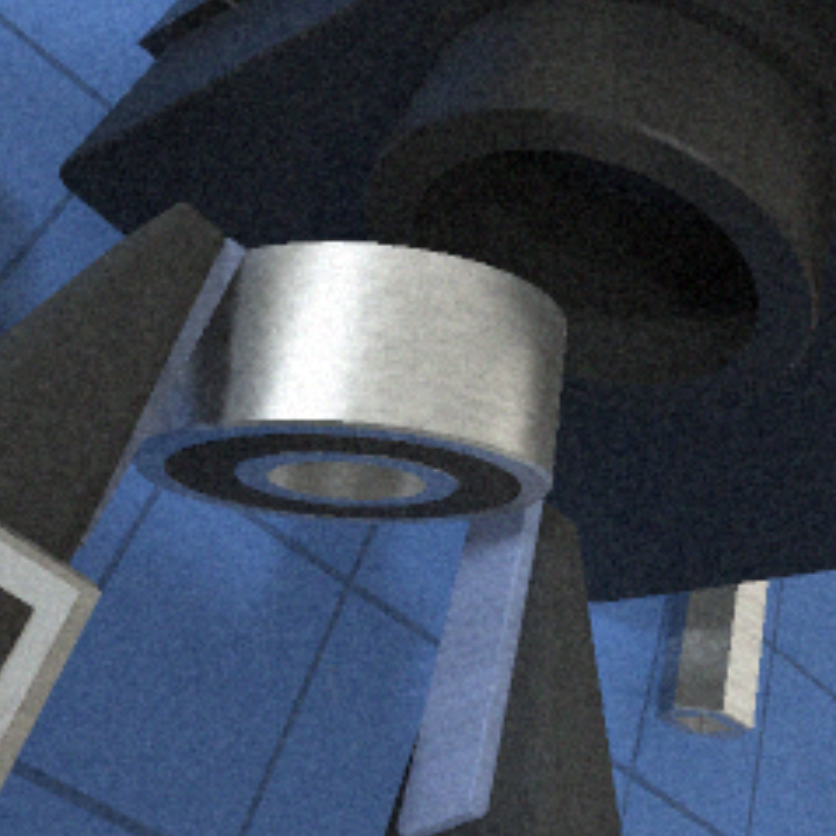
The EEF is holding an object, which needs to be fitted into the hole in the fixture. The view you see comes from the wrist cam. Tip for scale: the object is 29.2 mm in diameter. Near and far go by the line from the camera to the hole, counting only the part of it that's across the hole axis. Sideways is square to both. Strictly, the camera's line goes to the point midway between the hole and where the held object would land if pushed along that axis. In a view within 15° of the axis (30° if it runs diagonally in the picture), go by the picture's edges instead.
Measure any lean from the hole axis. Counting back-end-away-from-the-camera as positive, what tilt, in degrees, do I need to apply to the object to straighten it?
-11 degrees

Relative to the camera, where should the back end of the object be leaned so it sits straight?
Toward the camera

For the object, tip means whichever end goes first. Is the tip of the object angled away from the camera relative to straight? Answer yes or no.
no

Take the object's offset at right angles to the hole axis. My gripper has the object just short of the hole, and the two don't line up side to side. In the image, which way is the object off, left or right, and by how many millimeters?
Left, 14 mm

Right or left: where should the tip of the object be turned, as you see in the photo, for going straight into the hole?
right

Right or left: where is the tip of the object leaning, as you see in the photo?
left

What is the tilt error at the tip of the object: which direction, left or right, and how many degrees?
Left, 16°
